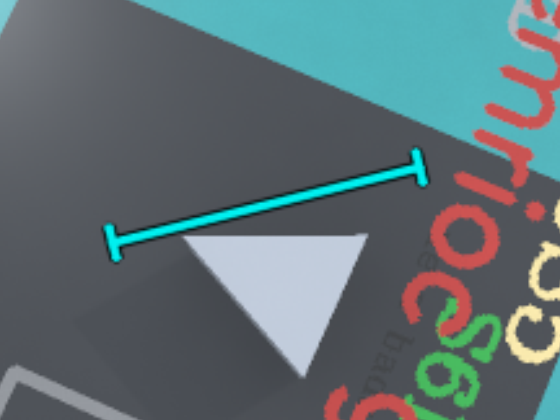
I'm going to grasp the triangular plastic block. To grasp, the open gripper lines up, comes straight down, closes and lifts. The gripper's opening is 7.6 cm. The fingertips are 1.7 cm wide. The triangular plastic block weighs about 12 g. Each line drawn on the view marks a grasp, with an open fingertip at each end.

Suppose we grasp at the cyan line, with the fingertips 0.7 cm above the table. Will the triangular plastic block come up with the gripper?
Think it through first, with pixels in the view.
Open fingertips: [112, 242] and [419, 167]
Way in: clear.
The fingers overlap it by 1.5 cm from their tips.
Width at the pads: 1.2 cm
Once gripped, the pads press on it about 25° from head-on.
Weight: about 12 g
Center of mass: [283, 288], 2.0 cm horizontally from the middle of where it's gripped
The pads can hold that.
Answer: Yes.
